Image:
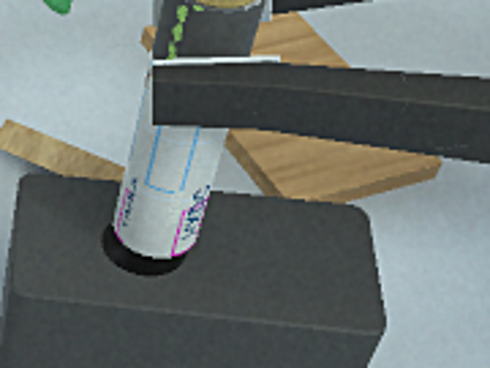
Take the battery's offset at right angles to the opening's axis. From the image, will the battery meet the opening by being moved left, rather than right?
Yes
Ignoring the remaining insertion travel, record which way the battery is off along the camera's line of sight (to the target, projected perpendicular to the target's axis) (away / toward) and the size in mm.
Away, 1.9 mm
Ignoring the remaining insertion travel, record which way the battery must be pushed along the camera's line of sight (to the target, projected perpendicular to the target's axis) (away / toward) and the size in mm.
Toward, 1.9 mm
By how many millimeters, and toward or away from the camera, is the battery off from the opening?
1.9 mm away from the camera.
